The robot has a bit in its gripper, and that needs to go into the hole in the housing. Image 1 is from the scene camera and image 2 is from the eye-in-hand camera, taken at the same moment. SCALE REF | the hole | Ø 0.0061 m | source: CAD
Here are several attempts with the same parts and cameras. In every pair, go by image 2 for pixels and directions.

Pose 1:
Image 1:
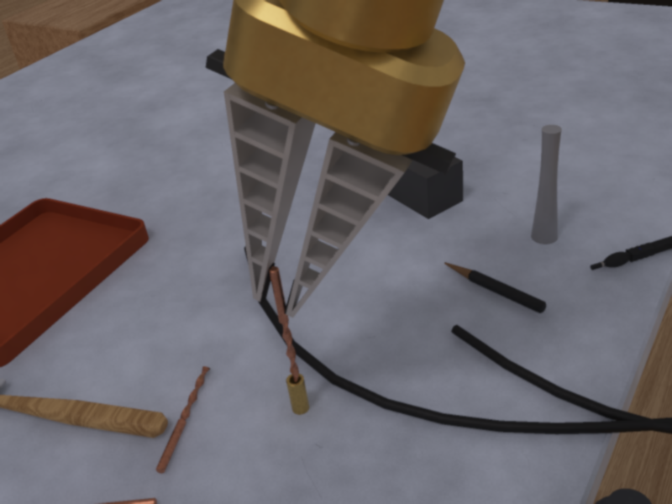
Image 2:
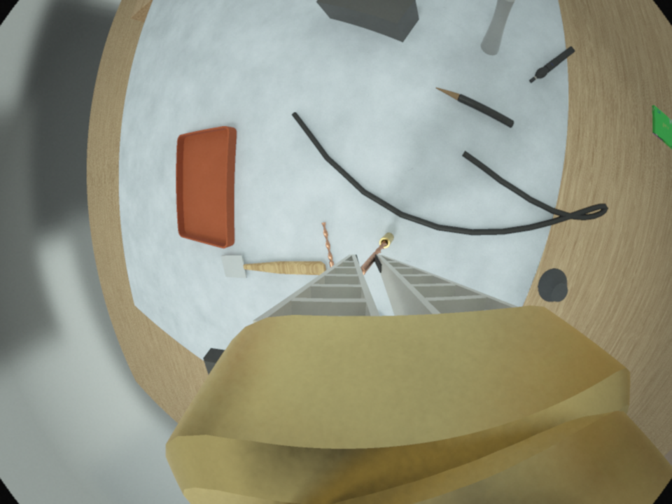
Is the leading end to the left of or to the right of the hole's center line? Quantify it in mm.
right, 0.6 mm
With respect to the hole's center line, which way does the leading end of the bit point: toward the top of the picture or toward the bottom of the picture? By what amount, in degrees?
0 degrees
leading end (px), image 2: (385,243)

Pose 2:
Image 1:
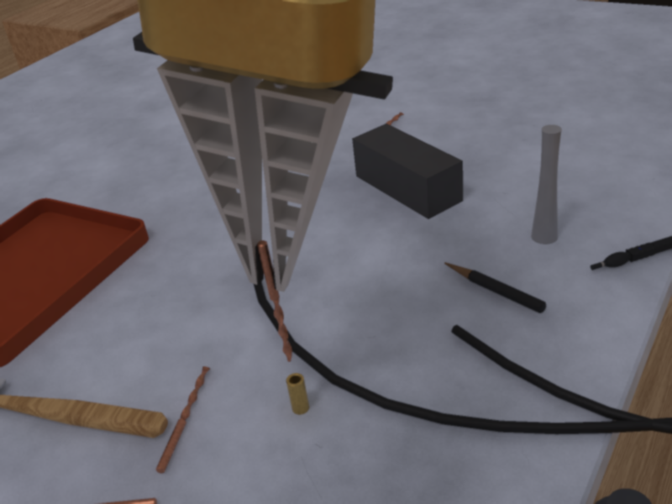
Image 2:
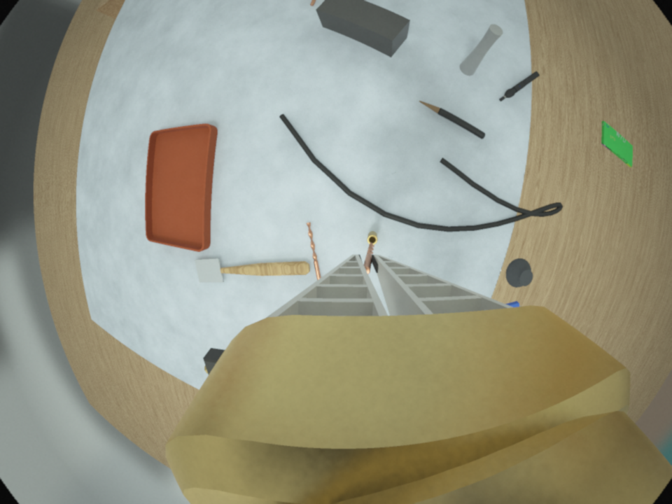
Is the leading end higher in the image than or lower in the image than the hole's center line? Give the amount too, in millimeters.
lower, 1.3 mm
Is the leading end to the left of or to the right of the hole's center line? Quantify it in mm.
left, 0.1 mm
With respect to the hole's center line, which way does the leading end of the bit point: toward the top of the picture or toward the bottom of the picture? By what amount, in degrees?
0 degrees
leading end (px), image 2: (371,245)
